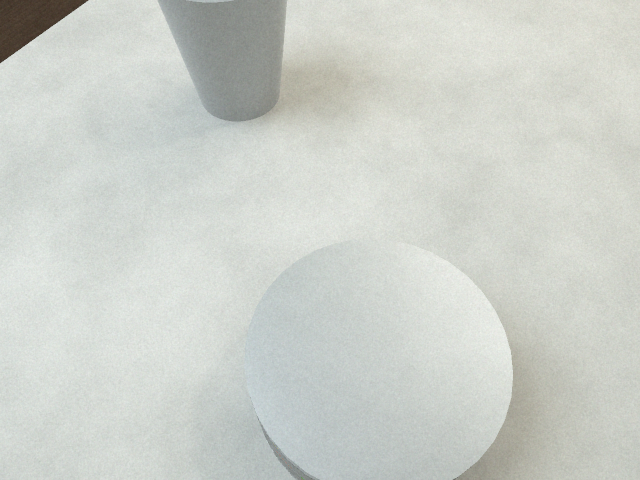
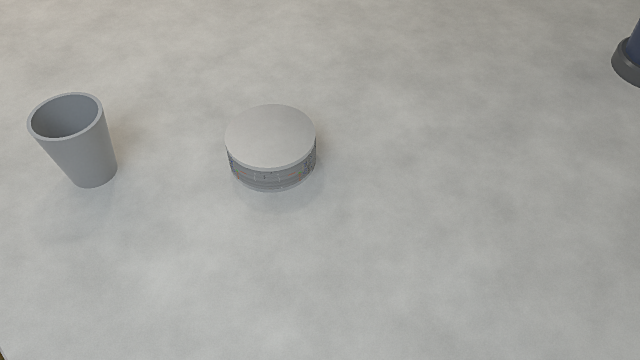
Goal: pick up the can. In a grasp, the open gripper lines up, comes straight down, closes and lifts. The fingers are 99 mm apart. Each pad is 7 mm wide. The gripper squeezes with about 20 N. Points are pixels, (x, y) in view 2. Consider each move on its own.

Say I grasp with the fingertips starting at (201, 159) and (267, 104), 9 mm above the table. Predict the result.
The fingers miss it, and close on air.

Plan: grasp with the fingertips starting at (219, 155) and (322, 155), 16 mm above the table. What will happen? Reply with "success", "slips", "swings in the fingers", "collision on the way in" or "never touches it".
success

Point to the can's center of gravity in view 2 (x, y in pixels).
(271, 147)

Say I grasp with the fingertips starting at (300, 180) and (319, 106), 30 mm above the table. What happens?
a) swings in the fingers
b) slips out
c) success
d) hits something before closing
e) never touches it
b

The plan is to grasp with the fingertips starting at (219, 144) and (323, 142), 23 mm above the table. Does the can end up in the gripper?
Yes

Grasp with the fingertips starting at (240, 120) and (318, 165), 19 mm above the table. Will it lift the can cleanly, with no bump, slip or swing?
Yes
